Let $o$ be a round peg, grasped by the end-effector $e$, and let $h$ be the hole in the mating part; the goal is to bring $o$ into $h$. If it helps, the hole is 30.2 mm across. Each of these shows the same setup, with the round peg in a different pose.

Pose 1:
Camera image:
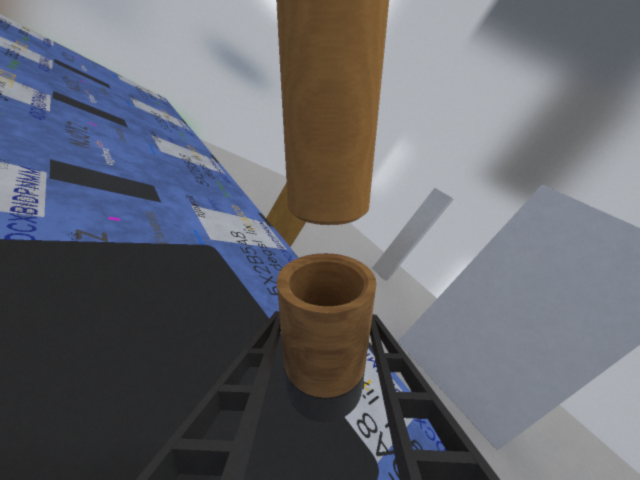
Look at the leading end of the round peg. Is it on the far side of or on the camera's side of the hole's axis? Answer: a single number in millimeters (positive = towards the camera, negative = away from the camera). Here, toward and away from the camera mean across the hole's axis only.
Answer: 1
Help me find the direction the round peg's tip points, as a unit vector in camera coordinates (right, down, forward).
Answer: [0.00, 0.89, 0.46]

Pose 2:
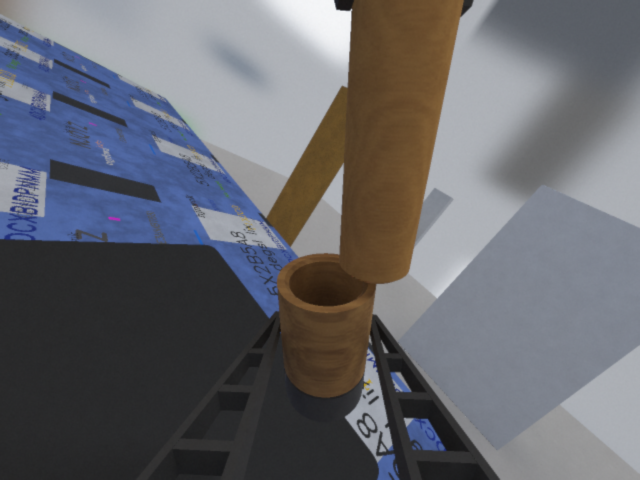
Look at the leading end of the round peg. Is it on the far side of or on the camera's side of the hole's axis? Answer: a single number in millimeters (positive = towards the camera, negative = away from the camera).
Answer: -5
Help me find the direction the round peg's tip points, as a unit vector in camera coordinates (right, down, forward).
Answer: [-0.01, 0.89, 0.46]

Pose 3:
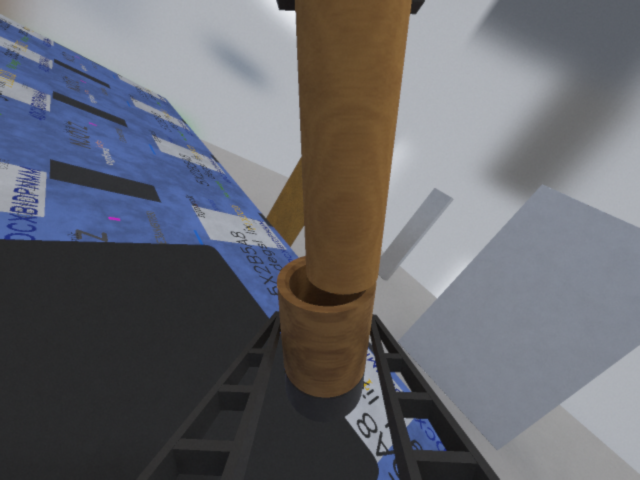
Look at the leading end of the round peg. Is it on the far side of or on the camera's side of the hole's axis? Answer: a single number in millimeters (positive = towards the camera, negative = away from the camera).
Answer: 1
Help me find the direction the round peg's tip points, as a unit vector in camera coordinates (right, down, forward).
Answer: [0.01, 0.88, 0.47]
